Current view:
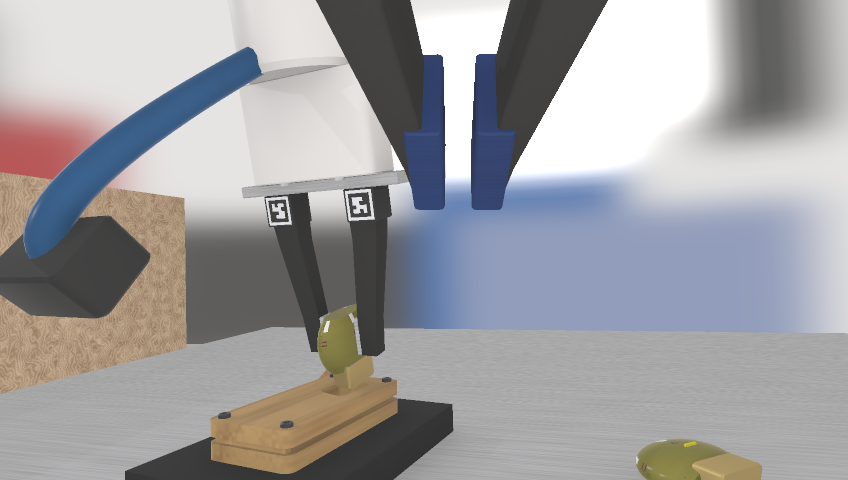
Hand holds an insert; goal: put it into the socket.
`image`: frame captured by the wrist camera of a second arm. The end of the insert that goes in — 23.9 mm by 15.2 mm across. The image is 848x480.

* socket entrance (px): (342, 388)
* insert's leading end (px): (352, 380)
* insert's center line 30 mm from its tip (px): (345, 328)
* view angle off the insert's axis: 67 degrees
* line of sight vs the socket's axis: 76 degrees
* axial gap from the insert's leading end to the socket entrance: 0.26 cm
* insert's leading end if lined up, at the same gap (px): (342, 383)
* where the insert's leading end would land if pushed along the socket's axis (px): (352, 384)
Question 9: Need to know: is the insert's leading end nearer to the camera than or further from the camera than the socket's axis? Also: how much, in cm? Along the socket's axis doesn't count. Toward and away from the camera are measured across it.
Unclear from this view: probably between 0.10 cm further and 1.10 cm further. I'd look again from closer, or from another side.
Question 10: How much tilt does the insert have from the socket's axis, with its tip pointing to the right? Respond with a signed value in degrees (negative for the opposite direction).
6
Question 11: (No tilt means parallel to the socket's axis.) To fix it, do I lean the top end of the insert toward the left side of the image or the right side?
Right side
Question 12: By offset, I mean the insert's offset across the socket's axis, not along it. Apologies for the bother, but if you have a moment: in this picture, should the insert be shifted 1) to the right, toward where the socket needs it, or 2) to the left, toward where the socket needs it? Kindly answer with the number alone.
2
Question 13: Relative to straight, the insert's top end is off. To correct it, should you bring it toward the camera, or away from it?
away
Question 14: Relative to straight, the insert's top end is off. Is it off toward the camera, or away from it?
toward
